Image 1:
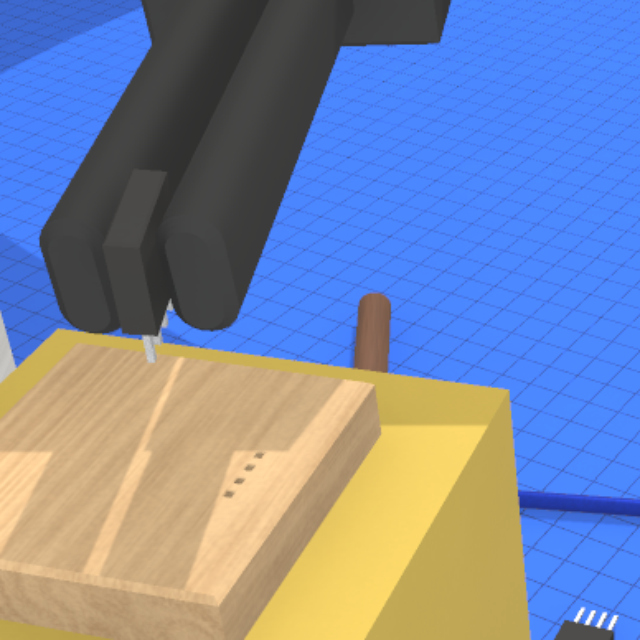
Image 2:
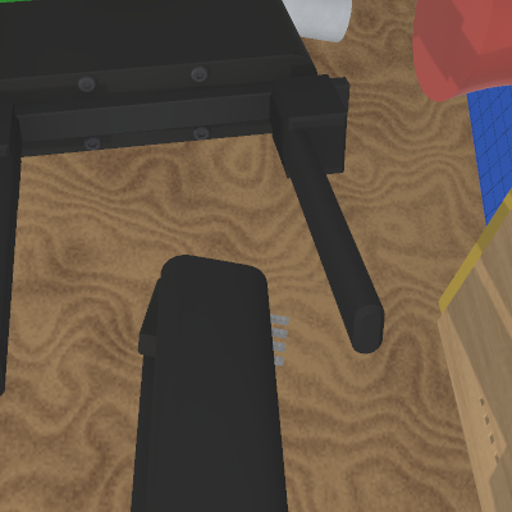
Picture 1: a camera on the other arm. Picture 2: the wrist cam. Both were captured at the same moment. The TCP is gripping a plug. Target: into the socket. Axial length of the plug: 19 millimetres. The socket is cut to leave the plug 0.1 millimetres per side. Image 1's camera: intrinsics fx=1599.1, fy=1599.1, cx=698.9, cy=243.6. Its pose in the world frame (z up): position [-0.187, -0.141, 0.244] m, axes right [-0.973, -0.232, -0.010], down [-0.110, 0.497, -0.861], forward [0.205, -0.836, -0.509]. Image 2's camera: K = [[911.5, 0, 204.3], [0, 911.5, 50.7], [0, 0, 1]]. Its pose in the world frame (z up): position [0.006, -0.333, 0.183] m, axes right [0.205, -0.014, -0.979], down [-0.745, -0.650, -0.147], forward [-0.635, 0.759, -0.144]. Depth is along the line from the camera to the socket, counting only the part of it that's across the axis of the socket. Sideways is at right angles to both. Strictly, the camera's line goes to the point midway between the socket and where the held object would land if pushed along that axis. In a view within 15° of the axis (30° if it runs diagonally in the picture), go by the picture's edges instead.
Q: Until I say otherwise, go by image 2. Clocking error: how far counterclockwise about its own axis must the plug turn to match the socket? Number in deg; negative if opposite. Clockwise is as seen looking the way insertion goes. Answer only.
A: -14
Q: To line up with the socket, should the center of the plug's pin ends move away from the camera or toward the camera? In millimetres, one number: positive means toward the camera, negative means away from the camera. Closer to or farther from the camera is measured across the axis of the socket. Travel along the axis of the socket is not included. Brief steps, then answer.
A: Image 2: tip at (286, 341), socket at (488, 428)
Image 1: tip at (161, 333), socket at (244, 473)
Let g be the gap along the axis, d the offset away from image 2's camera, and s the offset downward in image 2
s ≈ -8.3 mm
In image 2 it looks 25.4 mm out along the axis: 0.89 g + 0.45 d + 0.02 s = 25.4
In image 1 it looks 16.5 mm out along the axis: 0.8 g - 0.54 d + 0.26 s = 16.5
Solving: g = 26.4 mm, d = 4.6 mm
So: 4.6
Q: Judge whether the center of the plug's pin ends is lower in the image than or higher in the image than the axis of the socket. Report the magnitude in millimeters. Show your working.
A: Tip at (286, 341), socket at (488, 428)
Gap along the axis ≈ 26.4 mm
Pushed straight in, it lands at (472, 360)
Its miss has a component of 66.4 px up in the image
Scale that way ≈ 8.01 px/mm
Offset = 66.4 / 8.01 = 8.3 mm
So: 8.3 mm higher
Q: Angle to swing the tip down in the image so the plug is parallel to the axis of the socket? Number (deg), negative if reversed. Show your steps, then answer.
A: Tip at (286, 341)
10 mm back along its center line: (211, 326)
If it were straight, that would be at (212, 333)
The difference has a component of 7.4 px up in the image
At about 7.9 px/mm, that's 7.4 / 7.9 = 0.9 mm
Its back end leans asin(0.9 / 10) = 5° that way, so its tip points down in the image
So: -5
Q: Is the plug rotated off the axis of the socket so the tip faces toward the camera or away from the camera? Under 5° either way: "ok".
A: toward
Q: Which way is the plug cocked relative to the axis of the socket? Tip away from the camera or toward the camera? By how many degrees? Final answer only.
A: 14° toward
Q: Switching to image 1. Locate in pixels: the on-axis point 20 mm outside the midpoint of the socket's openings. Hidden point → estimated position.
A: (217, 335)
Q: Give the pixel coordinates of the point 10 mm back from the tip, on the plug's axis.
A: (147, 268)
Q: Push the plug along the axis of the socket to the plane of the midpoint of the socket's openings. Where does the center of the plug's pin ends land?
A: (202, 523)
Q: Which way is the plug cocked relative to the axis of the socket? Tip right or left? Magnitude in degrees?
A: 1° left
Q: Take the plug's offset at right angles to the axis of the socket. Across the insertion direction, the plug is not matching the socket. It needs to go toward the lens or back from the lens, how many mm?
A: Back from the lens, 7.5 mm.
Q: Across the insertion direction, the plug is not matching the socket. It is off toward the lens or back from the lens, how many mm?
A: Toward the lens, 7.5 mm.
